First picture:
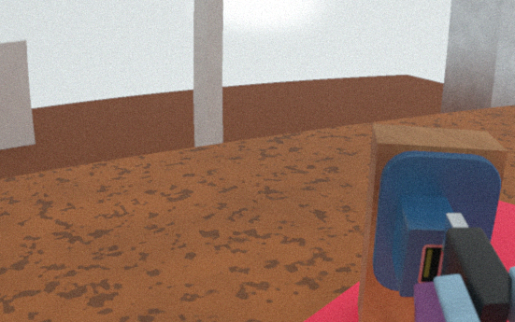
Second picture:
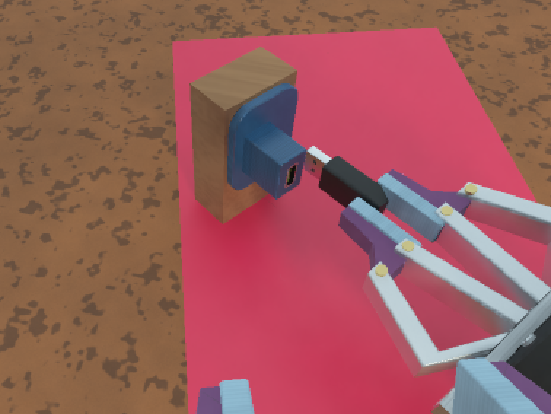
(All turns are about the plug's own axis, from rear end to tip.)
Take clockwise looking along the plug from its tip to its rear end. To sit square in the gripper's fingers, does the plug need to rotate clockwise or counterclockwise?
Clockwise
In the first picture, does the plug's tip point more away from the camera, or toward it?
Away
